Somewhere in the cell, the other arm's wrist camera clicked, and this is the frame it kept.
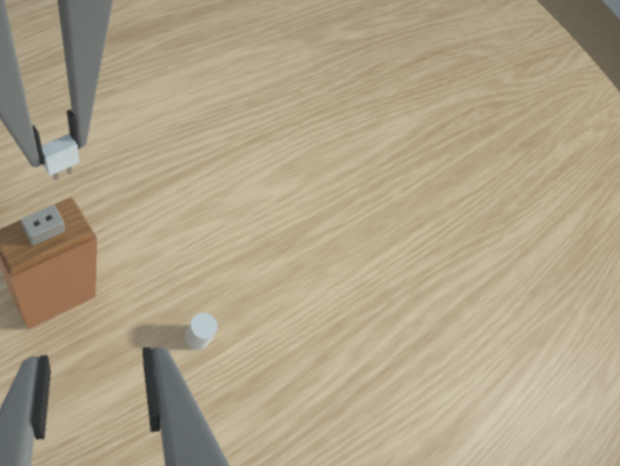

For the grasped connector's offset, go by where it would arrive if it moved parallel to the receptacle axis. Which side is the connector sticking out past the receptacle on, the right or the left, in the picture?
right

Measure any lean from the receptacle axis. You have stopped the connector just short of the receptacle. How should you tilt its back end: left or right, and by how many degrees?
Right, 3°

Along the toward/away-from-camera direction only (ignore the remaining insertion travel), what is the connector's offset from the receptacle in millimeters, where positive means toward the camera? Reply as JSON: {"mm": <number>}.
{"mm": -4.0}

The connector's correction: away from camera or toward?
Toward the camera.
